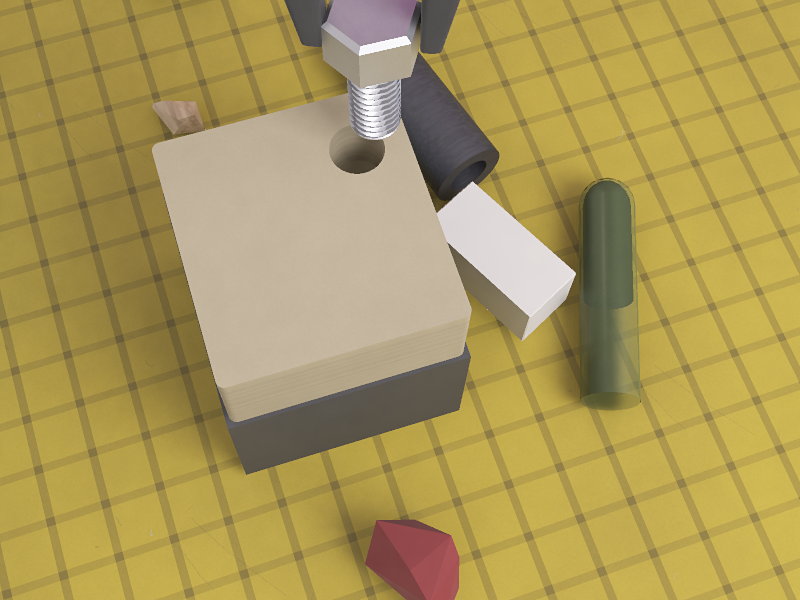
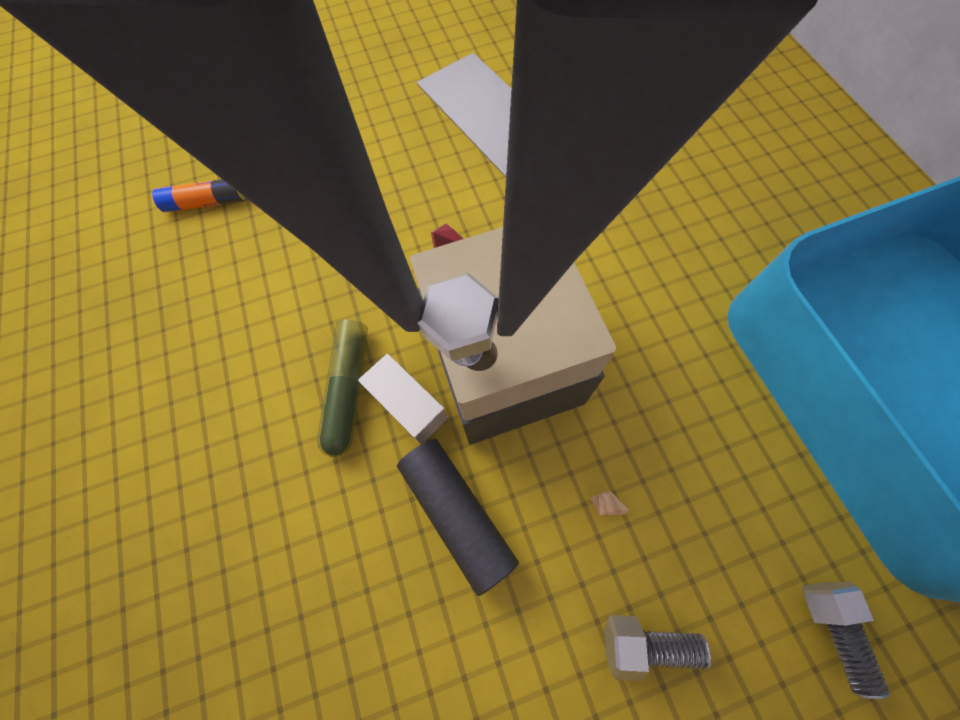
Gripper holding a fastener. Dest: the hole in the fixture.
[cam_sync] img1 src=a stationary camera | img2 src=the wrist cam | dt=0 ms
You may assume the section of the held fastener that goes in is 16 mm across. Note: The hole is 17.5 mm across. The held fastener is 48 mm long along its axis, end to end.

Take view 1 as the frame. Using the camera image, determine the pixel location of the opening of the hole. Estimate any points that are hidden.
(357, 149)
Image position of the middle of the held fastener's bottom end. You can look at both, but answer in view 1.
(375, 120)
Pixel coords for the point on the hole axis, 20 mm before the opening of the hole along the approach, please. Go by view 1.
(356, 115)
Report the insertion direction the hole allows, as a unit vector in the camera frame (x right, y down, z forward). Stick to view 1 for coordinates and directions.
[-0.02, 0.38, 0.92]
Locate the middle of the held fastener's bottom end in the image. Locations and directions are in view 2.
(465, 349)
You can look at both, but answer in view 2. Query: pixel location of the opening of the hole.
(479, 353)
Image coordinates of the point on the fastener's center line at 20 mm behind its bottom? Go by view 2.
(462, 335)
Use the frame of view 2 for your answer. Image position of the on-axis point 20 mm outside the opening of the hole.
(477, 335)
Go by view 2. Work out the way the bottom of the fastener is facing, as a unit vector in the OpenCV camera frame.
[0.02, 0.26, 0.97]
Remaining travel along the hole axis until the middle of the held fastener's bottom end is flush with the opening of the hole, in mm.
12 mm
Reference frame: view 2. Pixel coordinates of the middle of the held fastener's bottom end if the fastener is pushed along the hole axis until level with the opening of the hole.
(467, 359)
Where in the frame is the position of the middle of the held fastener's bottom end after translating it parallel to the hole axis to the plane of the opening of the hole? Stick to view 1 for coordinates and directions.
(375, 141)
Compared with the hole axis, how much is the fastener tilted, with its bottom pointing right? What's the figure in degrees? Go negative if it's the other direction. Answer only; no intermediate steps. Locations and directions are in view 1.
1
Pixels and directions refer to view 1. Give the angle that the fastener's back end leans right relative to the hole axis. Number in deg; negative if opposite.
-1
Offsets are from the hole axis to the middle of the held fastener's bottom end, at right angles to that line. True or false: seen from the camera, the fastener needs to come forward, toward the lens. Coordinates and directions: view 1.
True
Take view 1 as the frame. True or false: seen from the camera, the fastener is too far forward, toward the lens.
False
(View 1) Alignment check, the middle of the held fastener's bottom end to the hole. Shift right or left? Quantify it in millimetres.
6 mm left
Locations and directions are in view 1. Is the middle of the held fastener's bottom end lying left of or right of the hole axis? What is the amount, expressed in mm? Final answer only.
6 mm right
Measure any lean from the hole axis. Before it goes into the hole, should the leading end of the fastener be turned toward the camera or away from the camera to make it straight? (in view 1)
away
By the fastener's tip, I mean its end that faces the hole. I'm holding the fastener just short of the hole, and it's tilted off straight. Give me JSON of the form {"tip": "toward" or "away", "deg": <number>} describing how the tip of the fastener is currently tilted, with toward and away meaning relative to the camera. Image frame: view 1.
{"tip": "toward", "deg": 6}
